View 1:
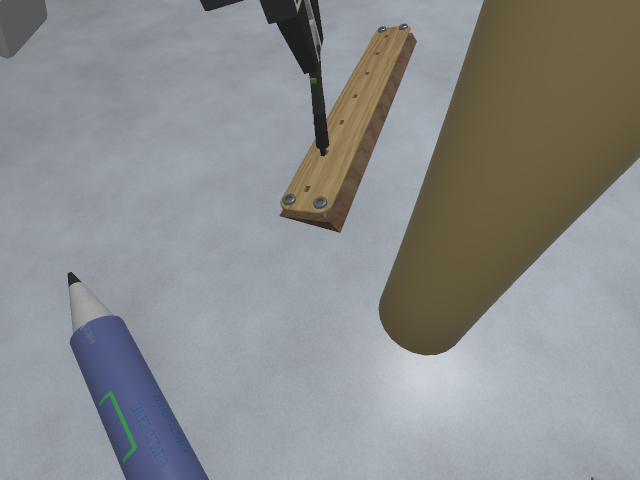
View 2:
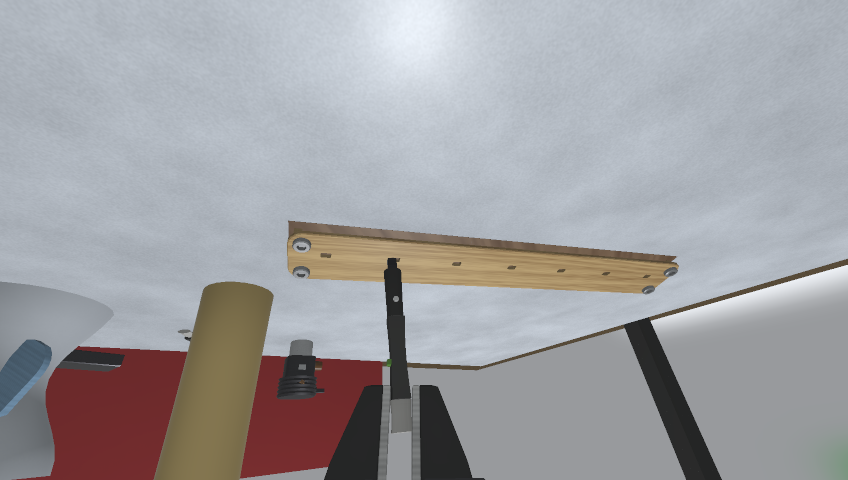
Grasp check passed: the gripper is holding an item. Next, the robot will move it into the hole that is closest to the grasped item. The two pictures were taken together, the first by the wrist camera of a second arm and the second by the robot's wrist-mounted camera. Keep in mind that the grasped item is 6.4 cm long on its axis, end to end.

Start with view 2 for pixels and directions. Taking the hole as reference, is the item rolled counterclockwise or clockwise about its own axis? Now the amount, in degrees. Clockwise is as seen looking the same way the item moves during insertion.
Can't tell exactly from this view: probably between 10° clockwise and 24° counterclockwise. I'd look again from closer, or from another side.
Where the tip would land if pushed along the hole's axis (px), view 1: (323, 154)
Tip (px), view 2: (391, 259)
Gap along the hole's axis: 0.3 mm
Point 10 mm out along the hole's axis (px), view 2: (397, 278)
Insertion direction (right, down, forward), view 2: [-0.14, -0.72, 0.68]
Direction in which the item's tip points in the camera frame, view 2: [-0.11, -0.81, 0.57]

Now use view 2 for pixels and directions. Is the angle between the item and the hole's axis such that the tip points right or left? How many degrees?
Right, 2°

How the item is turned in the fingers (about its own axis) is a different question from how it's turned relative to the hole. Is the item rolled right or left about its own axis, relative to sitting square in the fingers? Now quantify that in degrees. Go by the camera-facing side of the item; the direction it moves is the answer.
Can't tell exactly from this view: probably between 16° left and 19° right. I'd look again from closer, or from another side.
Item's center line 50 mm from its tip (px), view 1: (313, 60)
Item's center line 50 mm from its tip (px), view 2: (399, 384)
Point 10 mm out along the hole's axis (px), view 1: (321, 137)
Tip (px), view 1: (323, 154)
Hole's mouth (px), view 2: (395, 259)
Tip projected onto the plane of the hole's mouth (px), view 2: (391, 258)

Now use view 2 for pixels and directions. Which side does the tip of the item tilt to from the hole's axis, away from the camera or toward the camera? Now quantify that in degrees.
Toward, 8°

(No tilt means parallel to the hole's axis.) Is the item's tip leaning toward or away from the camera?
It's leaning toward the camera.

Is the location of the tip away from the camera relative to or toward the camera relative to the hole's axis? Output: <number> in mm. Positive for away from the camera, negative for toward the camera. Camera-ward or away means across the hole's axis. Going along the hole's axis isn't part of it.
-1.0
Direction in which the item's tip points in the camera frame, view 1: [0.11, 0.59, 0.80]
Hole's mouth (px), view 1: (325, 152)

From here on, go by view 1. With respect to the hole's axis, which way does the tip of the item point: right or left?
Left

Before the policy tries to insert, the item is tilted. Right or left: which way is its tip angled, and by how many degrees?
Left, 7 degrees
